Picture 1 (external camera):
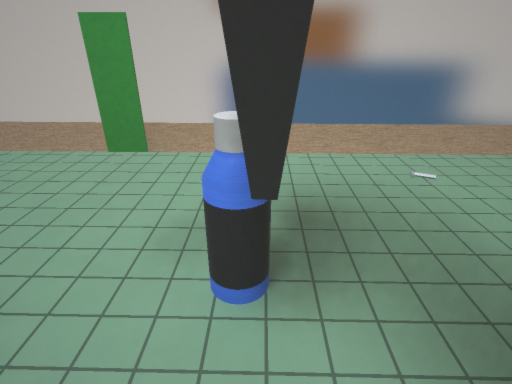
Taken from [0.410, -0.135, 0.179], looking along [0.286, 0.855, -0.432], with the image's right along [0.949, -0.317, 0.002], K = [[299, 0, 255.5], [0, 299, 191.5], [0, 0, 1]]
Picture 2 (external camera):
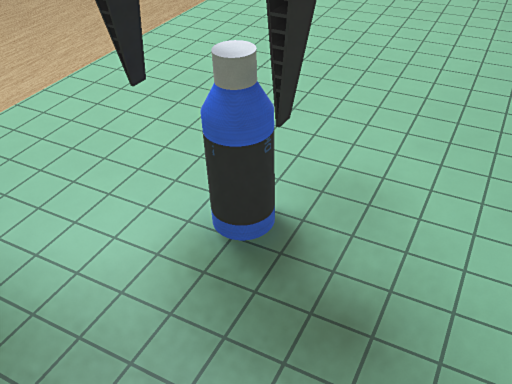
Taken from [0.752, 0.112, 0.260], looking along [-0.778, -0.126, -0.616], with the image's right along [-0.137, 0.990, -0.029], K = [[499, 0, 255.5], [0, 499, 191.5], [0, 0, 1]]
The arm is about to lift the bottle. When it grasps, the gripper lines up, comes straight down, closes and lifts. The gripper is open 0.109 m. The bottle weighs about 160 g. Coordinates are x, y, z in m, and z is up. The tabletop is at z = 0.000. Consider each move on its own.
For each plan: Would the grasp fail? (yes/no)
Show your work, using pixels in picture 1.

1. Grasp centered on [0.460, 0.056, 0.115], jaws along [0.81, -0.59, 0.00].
Open fingertips: [167, 143] and [316, 158]
Their height above the table: 0.115 m
Way in: clear.
The fingers overlap it by 0.025 m from their tips.
Width at the pads: 0.029 m
Once gripped, the pads press on it about 30° from head-on.
Weight: about 160 g
Center of mass: [238, 221], 0.002 m horizontally from the middle of where it's gripped
The pads can hold that.
Answer: no

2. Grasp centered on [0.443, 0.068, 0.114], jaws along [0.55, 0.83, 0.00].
Open fingertips: [171, 179] and [234, 131]
Their height above the table: 0.114 m
Way in: clear.
The fingers overlap it by 0.003 m from their tips.
They meet a corner or a slope.
That's too steep for friction to hold.
Answer: yes
